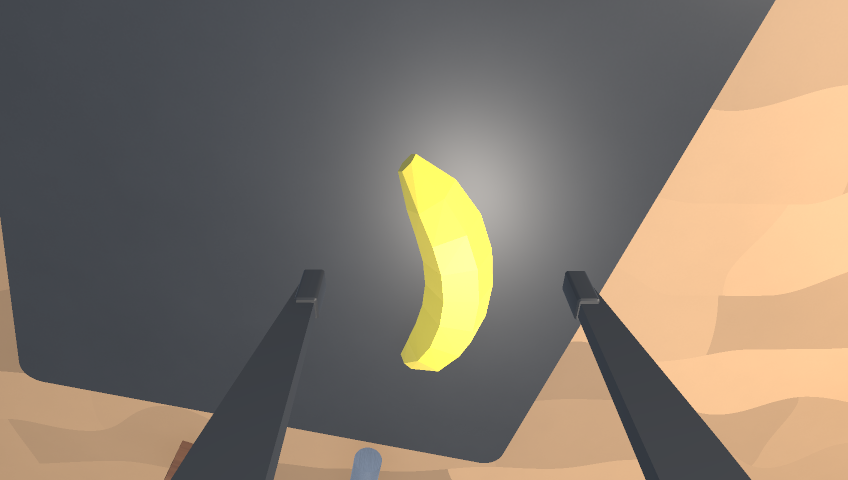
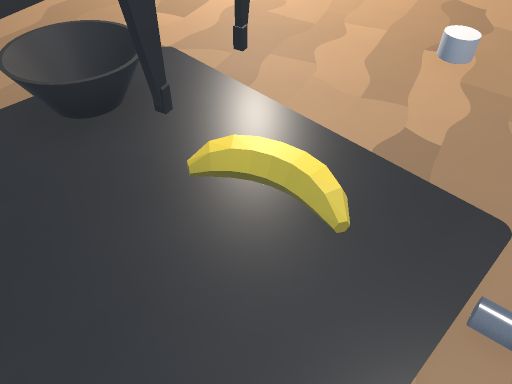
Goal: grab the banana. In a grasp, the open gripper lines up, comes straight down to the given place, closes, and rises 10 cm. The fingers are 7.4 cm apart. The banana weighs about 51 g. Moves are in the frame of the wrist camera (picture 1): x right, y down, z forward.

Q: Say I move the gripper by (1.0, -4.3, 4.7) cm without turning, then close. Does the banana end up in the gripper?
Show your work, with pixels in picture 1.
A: Open fingertips: (372, 164) and (555, 165)
Their height above the table: 0.9 cm
Way in: clear.
The fingers overlap it by 0.4 cm from their tips.
They meet a corner or a slope.
That's too steep for friction to hold.
Answer: No.

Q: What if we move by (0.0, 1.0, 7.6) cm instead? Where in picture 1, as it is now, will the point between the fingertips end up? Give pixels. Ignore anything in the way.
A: (438, 288)

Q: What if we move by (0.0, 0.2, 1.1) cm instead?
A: (443, 284)
